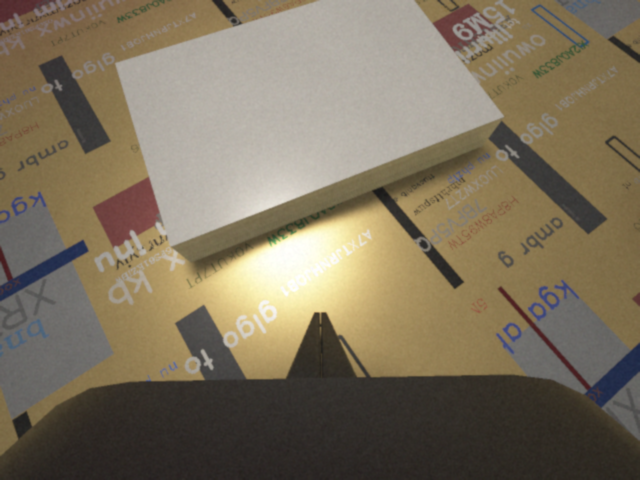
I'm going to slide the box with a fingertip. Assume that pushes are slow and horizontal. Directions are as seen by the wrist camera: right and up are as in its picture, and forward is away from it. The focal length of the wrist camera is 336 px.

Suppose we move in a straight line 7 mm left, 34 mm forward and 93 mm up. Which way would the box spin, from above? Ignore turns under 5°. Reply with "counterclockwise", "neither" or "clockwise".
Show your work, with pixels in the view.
The push goes from [320, 318] to [307, 136].
In the view, it goes mostly up.
The center of mass is at [303, 105].
The push's line passes through the center of mass.
Pushing up, through the center of mass, slides it with almost no turn.
Answer: neither
